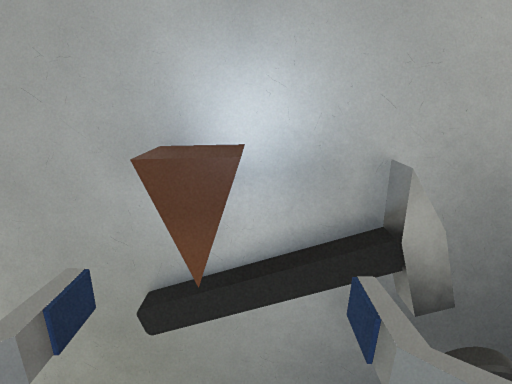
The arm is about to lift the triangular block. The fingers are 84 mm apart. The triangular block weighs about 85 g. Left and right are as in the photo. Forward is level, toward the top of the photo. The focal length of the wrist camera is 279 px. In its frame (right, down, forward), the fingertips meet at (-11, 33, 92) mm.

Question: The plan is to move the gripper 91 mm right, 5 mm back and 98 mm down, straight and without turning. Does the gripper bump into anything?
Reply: Yes.

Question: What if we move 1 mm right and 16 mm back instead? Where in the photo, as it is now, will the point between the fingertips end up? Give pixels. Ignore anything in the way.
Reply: (226, 330)

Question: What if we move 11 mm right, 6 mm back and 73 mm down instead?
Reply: (255, 220)

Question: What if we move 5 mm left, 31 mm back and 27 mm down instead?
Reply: (220, 310)

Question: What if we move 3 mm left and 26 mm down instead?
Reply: (222, 252)

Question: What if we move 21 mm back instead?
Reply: (223, 342)

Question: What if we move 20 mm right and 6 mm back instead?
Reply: (282, 306)
